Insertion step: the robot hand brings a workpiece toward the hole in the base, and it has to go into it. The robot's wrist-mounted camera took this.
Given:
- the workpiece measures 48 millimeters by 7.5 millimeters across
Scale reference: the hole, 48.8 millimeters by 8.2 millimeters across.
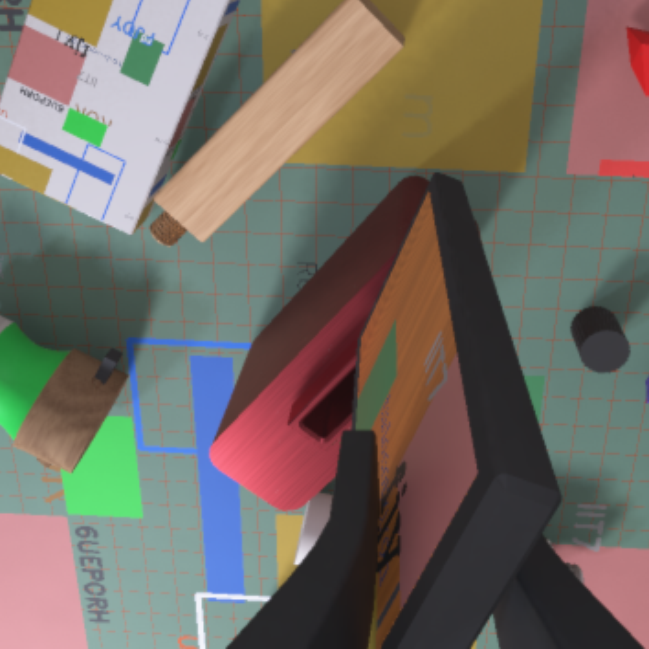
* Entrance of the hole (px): x=371, y=375
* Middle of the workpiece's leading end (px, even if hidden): x=408, y=263
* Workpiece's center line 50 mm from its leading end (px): x=416, y=382
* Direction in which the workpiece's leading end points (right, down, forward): [0.01, -0.34, 0.94]
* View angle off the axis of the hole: 34 degrees
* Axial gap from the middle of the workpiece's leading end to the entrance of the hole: 1 mm
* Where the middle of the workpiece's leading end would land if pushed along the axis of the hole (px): x=408, y=262
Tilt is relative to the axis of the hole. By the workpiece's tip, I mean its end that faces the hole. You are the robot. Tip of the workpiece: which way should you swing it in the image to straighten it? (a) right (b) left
a
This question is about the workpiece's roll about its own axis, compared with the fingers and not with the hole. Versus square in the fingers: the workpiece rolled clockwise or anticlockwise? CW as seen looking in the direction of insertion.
Clockwise
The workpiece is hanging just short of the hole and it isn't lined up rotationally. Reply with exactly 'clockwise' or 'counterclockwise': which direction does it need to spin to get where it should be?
clockwise
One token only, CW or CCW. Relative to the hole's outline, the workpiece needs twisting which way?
CW
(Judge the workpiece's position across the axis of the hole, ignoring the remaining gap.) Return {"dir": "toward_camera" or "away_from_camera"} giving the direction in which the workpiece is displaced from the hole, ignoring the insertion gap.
{"dir": "toward_camera"}
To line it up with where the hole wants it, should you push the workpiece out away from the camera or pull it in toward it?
Push out
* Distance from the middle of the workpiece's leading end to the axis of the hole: 33 mm
